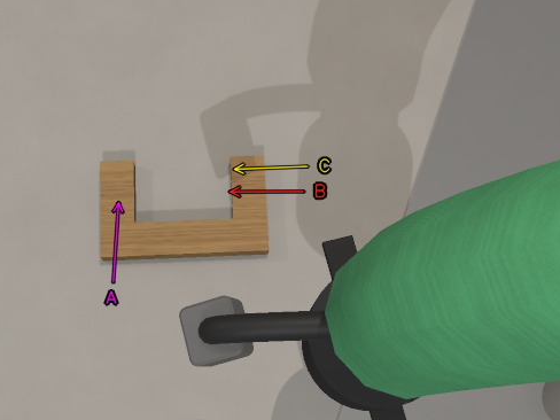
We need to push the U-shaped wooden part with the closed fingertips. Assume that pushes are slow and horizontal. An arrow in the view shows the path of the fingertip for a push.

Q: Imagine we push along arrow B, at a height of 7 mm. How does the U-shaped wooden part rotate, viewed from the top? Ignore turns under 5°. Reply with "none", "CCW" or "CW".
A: CCW
